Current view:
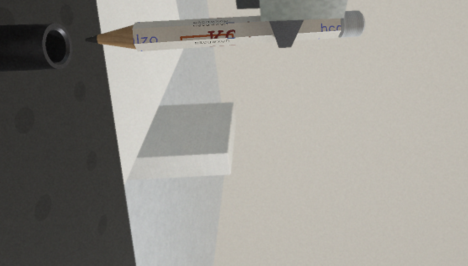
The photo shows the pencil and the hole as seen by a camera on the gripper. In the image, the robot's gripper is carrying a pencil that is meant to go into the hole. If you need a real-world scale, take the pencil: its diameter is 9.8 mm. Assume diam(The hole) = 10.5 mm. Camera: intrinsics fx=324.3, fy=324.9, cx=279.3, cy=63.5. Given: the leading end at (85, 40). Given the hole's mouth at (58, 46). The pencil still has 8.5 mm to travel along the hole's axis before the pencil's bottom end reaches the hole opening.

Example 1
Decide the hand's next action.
Tilt the pencil's back end 9° toward the camera, pivoting on its leading end. Move the pencil 2 mm down in the image and 1 mm toward the camera. Then guide it straight in.
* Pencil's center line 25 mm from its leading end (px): (166, 35)
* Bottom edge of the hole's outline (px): (60, 62)
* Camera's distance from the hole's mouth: 12.6 cm
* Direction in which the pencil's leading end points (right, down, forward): [-0.98, 0.08, -0.19]
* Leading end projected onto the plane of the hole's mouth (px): (59, 41)
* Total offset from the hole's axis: 2 mm
